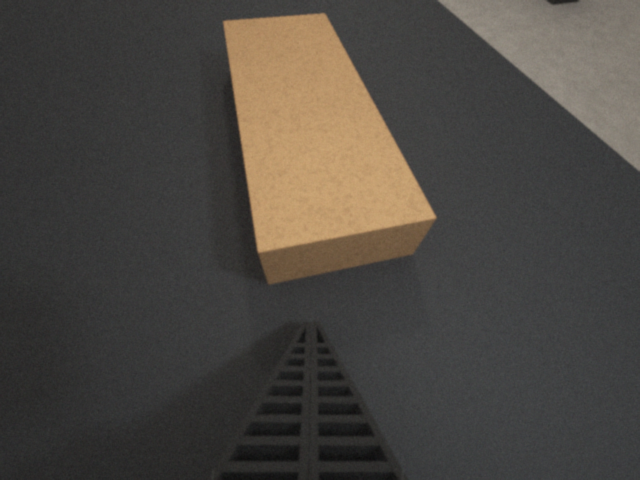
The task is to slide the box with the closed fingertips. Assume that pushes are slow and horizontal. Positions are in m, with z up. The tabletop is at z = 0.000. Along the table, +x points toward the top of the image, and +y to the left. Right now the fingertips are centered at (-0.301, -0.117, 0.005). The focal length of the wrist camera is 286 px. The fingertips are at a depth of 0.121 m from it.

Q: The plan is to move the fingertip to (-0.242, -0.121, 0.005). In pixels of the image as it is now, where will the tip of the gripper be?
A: (319, 219)

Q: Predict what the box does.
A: It slides along with almost no turn.
